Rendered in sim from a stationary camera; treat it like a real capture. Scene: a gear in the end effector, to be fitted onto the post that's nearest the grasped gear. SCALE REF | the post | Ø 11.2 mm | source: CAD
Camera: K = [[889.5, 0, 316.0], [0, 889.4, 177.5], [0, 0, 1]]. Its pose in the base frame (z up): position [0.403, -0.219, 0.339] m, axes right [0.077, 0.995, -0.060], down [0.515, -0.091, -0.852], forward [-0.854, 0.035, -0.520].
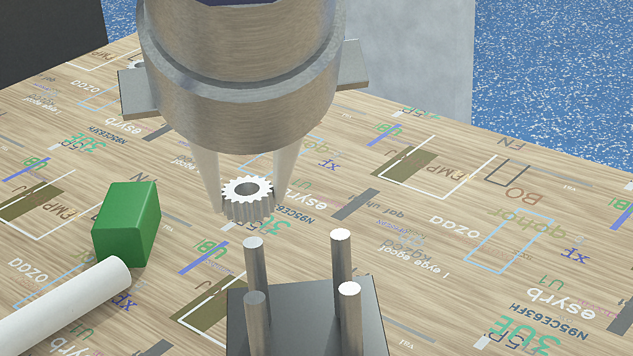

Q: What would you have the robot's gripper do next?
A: Shift the gear 2.5 mm away from the viewer. Then slide it straight on.
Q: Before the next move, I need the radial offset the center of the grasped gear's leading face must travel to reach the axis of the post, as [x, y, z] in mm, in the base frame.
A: [-2.5, -0.4, 0.0]
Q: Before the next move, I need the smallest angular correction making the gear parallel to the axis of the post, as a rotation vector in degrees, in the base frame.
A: [0, 0, 0]
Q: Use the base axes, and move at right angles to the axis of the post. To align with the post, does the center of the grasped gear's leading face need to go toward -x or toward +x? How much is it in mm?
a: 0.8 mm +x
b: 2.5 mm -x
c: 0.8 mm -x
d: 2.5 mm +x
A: b
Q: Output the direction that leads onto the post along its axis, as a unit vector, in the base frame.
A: [0.00, 0.00, -1.00]
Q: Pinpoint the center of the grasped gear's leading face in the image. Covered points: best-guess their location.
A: (249, 209)
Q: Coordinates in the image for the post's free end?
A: (252, 242)
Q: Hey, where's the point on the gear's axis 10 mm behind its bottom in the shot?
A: (247, 193)
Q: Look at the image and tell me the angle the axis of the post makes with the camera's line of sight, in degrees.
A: 55
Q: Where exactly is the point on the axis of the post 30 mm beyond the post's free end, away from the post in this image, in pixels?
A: (247, 196)
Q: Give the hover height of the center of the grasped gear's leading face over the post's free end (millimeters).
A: 23.1
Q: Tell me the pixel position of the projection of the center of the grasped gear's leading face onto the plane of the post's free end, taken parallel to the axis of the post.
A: (253, 244)
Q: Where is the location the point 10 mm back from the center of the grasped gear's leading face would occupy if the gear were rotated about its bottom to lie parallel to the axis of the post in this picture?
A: (247, 193)
